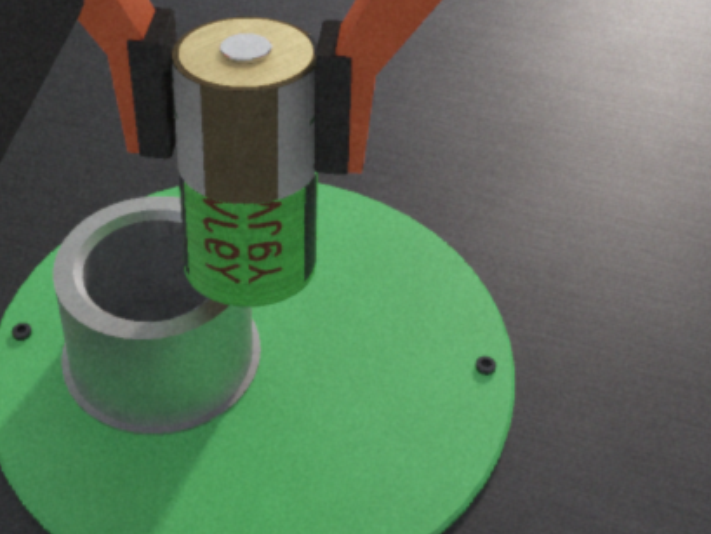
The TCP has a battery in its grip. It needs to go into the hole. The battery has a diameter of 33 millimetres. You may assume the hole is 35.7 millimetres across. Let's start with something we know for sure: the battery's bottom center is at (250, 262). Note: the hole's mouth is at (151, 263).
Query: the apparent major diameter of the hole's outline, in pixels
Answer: 140
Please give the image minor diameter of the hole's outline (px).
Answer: 100
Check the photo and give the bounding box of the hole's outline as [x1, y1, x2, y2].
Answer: [81, 214, 221, 316]
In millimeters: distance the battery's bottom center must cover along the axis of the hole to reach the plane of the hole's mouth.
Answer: 3.7 mm
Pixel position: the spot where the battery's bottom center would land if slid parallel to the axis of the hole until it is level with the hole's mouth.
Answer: (250, 273)
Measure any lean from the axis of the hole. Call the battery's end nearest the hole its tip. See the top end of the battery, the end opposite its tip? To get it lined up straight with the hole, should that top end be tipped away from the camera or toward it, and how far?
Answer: Toward the camera, 5.4 degrees.
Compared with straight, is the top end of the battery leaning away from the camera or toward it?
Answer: Away
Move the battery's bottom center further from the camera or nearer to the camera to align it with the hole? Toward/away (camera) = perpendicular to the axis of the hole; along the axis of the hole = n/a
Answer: further
